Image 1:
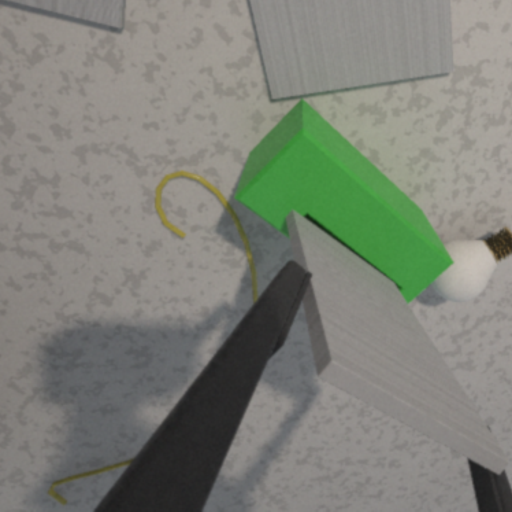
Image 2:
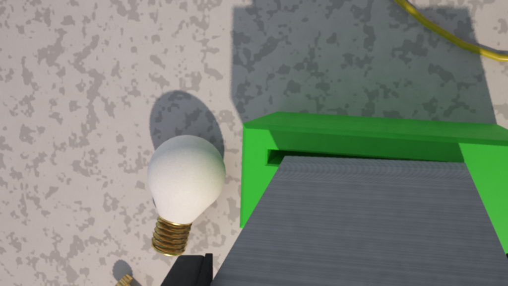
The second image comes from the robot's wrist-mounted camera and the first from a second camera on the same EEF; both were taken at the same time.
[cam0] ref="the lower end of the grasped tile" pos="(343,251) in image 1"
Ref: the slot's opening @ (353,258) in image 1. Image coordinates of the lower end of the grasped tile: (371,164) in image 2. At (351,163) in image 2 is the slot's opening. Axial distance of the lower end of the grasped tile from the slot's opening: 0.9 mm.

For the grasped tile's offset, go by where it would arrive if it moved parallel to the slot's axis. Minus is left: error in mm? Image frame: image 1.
-4.0 mm

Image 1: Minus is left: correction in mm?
4.0 mm

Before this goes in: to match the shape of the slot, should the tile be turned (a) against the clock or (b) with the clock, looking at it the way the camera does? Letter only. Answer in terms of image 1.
b

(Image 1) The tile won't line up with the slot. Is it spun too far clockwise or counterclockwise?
It's spun 2° too far counterclockwise.

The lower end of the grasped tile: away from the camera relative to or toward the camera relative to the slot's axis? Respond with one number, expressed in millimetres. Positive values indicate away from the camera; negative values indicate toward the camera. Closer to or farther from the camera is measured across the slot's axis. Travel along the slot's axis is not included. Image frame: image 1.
-5.0

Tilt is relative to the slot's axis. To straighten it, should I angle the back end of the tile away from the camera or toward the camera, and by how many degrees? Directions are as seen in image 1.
Away from the camera, 7 degrees

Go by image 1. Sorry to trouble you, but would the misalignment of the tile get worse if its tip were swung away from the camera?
Yes

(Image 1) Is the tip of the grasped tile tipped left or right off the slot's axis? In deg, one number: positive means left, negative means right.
7

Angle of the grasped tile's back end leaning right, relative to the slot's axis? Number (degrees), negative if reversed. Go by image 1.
7
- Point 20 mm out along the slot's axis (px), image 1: (360,286)
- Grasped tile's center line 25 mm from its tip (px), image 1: (356,279)
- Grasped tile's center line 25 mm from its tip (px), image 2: (368,194)
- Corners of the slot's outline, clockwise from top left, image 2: (267,149), (445,163), (444,179), (266,163)
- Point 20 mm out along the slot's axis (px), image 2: (346,175)
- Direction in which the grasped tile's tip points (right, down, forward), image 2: [0.25, -0.30, 0.92]
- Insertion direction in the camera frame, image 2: [0.26, -0.14, 0.95]
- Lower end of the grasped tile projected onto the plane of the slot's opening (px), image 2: (371,164)
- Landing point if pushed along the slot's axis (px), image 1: (342,250)
